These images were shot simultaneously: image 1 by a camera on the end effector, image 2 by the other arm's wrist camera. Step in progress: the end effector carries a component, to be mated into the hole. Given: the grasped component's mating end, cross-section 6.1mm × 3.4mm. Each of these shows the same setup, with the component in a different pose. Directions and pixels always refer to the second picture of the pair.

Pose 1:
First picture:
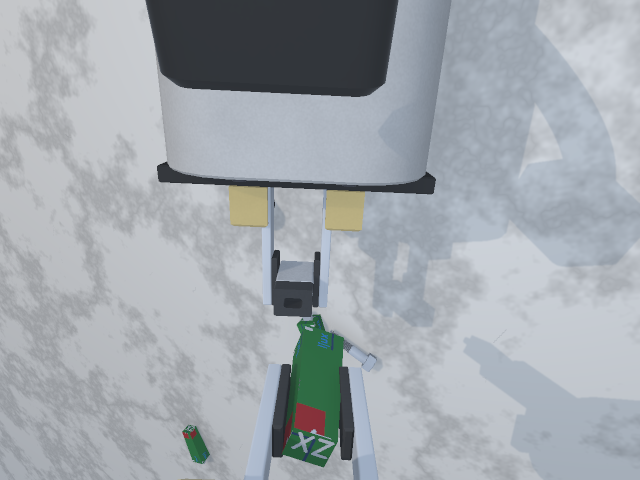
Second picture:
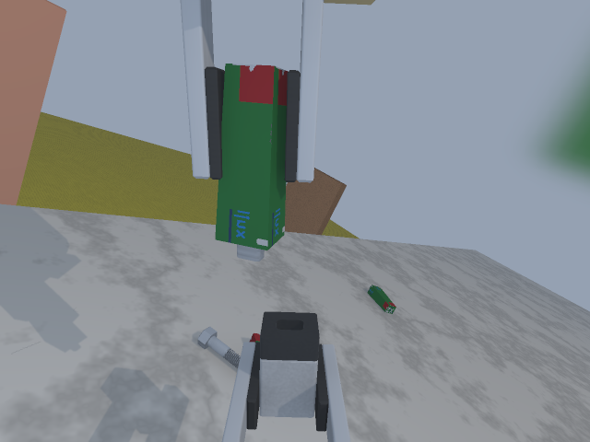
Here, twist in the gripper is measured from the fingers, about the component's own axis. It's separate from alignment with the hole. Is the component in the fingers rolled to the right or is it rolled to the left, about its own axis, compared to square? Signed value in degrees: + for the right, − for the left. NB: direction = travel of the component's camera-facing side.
-18
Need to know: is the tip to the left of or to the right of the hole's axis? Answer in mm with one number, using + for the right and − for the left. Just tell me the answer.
-10.0
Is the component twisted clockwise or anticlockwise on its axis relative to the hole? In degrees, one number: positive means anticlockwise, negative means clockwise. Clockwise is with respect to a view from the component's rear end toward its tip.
-18
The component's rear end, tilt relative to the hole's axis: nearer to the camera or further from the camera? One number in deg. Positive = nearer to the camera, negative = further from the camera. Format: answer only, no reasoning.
2
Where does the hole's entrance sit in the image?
(290, 324)
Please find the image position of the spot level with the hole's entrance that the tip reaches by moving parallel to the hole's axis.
(250, 324)
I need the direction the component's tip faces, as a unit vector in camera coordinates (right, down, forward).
[-0.08, 0.95, 0.31]

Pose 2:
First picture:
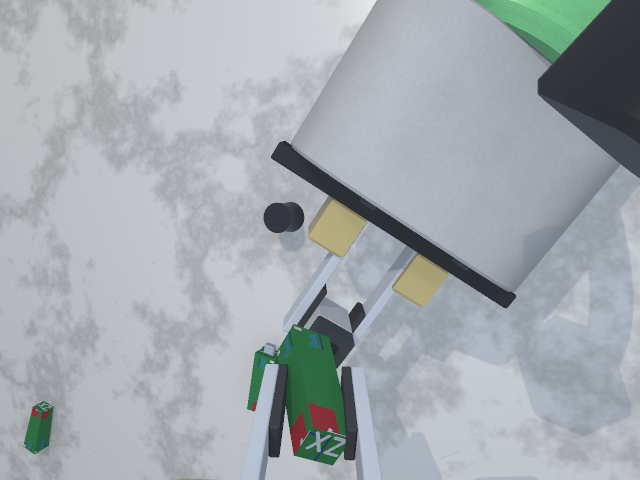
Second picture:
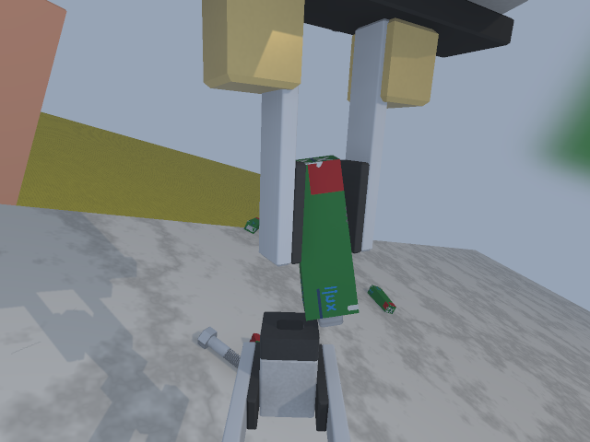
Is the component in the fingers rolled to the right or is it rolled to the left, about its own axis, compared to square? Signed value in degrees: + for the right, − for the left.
-27
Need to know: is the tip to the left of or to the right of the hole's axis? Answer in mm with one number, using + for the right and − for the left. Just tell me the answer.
10.1
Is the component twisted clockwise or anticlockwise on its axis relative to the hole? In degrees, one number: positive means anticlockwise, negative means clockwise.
4
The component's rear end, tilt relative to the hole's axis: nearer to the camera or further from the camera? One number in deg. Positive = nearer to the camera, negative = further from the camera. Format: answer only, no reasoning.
1
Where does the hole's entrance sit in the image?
(290, 324)
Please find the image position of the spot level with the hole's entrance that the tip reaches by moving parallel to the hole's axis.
(330, 325)
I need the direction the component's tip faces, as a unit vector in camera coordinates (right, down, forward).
[0.12, 0.95, 0.29]

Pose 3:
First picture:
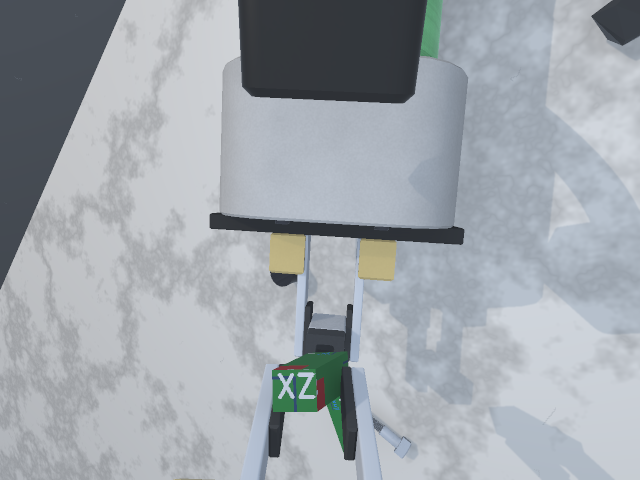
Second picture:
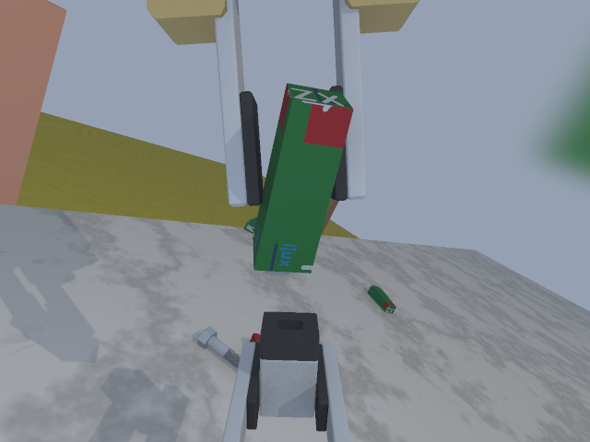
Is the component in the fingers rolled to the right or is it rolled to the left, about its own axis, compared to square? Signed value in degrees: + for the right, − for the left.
5
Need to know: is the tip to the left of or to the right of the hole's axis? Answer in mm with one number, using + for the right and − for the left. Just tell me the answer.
-3.6
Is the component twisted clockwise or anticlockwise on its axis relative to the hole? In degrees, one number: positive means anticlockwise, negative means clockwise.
9
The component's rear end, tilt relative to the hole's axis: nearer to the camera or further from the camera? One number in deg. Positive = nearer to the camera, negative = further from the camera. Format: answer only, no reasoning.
19
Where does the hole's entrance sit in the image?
(290, 324)
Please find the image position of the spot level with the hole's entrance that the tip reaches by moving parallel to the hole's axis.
(275, 326)
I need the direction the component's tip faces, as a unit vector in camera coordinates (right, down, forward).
[-0.20, 0.79, 0.58]

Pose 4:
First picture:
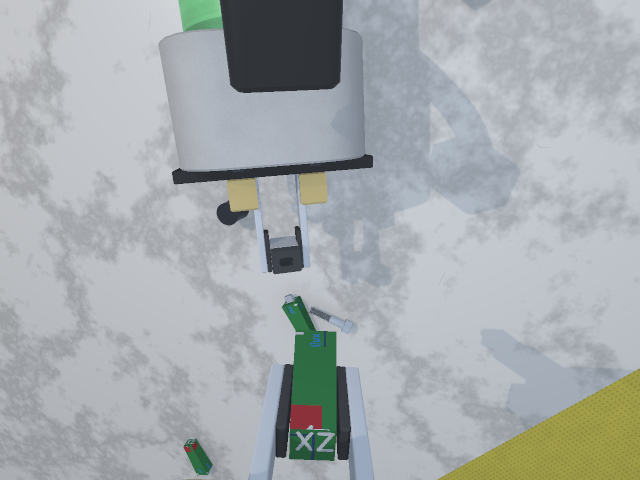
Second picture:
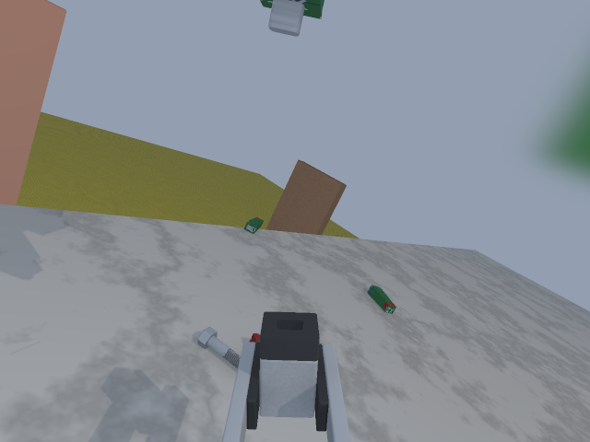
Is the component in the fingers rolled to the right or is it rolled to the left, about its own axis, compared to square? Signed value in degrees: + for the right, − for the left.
0
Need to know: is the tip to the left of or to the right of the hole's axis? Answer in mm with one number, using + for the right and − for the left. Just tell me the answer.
-3.6
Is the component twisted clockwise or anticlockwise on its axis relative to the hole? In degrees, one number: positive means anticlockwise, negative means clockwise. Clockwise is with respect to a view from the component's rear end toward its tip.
-6
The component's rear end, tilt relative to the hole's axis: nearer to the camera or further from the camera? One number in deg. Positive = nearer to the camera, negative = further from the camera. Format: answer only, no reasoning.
-1
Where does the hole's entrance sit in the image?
(290, 324)
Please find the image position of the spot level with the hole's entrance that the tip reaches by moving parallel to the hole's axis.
(276, 321)
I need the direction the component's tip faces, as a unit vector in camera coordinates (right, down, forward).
[-0.22, 0.94, 0.27]

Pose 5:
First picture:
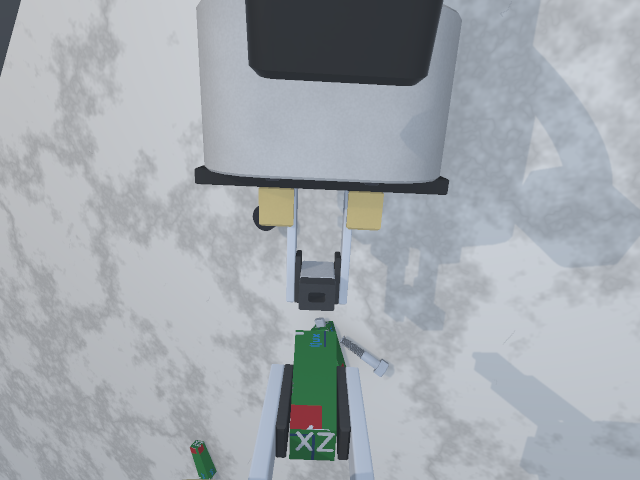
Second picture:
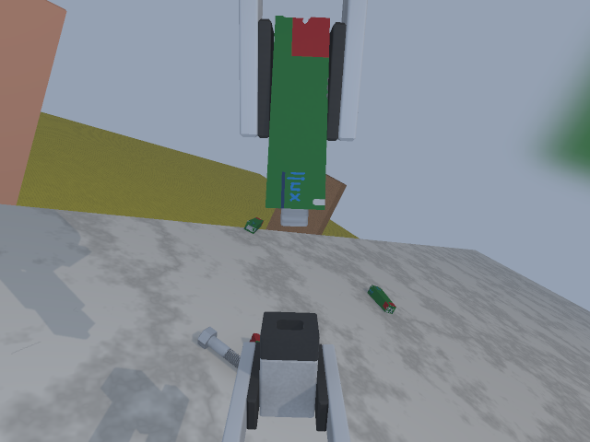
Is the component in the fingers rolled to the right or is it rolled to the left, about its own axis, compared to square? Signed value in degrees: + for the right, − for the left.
0
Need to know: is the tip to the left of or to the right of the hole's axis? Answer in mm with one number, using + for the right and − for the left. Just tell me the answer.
0.0
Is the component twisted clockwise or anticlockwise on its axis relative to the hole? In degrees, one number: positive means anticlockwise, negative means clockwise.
0
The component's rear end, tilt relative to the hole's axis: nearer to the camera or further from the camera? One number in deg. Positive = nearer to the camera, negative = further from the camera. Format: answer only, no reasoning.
0
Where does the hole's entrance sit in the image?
(290, 324)
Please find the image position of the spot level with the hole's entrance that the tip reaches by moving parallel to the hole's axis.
(290, 324)
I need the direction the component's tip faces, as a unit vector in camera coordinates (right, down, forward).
[-0.04, 0.96, 0.29]
